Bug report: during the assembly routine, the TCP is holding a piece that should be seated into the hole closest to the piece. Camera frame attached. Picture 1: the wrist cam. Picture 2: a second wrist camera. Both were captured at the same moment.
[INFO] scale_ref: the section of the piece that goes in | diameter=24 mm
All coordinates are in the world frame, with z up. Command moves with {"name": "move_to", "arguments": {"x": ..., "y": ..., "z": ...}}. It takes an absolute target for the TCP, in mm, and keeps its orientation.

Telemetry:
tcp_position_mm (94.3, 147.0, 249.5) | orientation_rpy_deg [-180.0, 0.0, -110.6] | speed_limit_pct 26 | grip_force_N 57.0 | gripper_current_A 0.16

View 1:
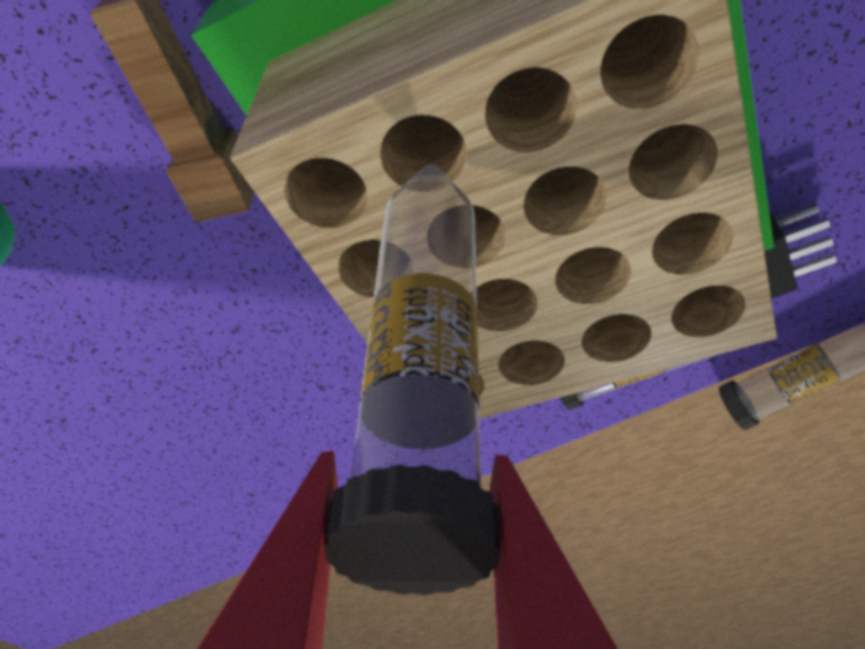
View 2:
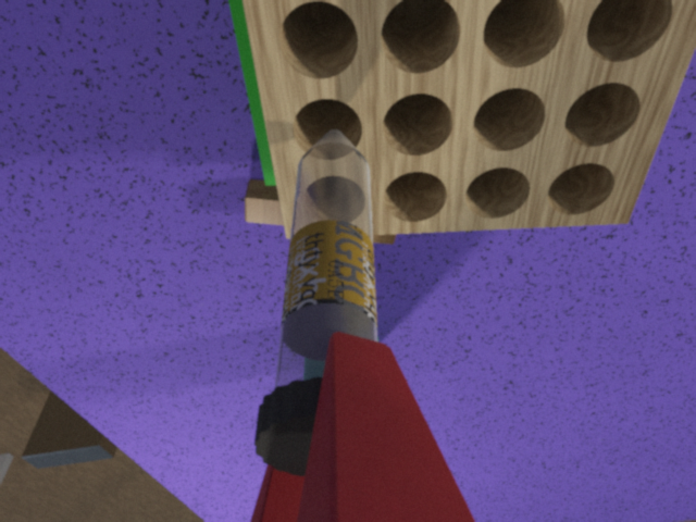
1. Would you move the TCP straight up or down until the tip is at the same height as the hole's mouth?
{"name": "move_to", "arguments": {"x": 94.3, "y": 147.0, "z": 242.7}}
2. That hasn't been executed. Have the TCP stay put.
{"name": "move_to", "arguments": {"x": 94.3, "y": 147.0, "z": 249.5}}
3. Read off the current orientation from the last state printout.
[-180.0, 0.0, -110.6]
